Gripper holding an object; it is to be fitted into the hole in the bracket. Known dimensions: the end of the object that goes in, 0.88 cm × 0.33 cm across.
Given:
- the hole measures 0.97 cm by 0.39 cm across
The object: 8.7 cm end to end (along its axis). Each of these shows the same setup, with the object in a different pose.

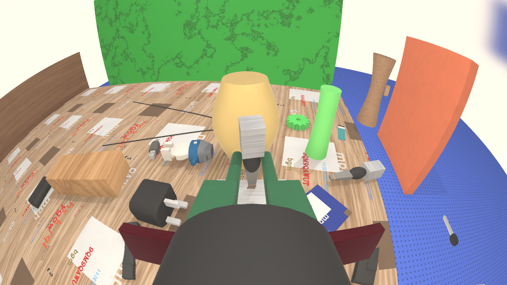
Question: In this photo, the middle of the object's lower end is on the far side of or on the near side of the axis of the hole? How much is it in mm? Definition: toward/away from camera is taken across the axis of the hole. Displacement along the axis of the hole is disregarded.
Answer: near side, 1.2 mm
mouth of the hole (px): (251, 187)

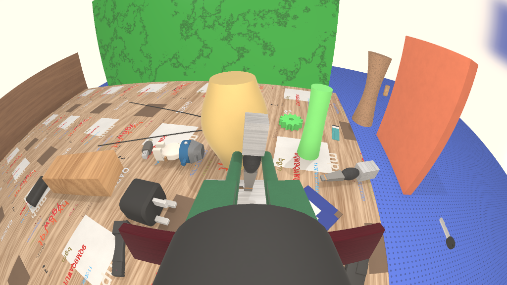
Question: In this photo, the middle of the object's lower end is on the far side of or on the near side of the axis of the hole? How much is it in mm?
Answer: near side, 6.6 mm
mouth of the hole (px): (239, 187)

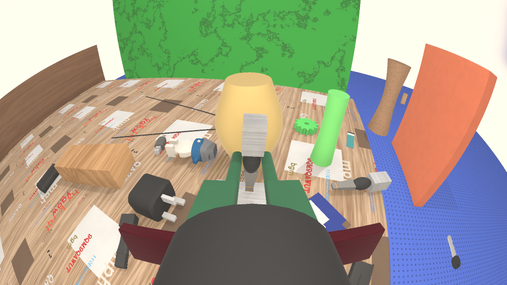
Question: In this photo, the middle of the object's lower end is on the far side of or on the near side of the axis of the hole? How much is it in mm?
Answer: near side, 1.7 mm
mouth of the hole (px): (249, 190)
